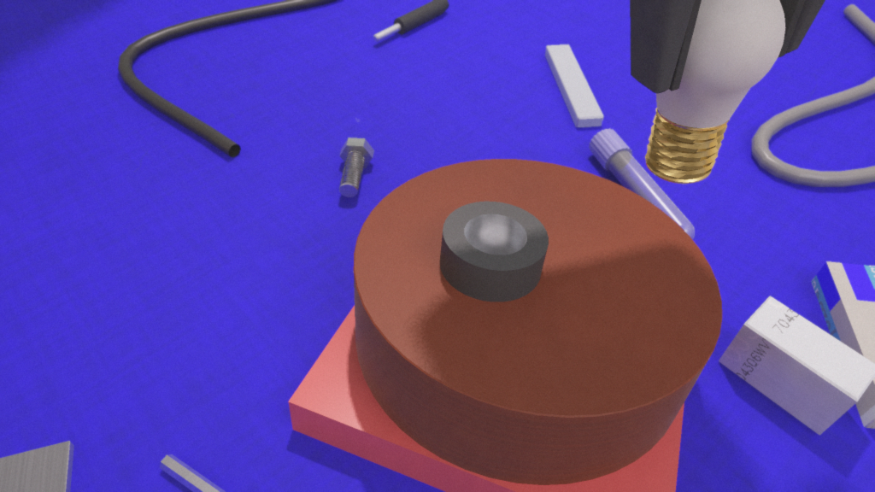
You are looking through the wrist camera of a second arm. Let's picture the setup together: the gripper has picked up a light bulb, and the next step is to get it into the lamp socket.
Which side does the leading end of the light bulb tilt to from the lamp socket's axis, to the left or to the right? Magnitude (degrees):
right, 5 degrees

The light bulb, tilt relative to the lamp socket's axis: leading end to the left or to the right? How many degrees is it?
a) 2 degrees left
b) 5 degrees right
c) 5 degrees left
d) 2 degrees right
b

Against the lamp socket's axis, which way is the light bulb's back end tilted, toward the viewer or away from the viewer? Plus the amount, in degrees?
toward, 5 degrees

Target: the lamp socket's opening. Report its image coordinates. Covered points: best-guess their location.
(495, 233)

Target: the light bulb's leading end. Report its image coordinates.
(677, 165)

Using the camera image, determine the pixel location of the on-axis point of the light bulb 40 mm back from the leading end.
(719, 13)

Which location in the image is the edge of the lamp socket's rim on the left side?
(465, 225)

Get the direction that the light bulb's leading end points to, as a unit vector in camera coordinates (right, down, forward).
[0.05, 0.71, 0.70]

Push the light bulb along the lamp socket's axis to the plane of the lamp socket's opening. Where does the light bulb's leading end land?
(647, 242)

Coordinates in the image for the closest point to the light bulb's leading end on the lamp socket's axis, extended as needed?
(509, 154)
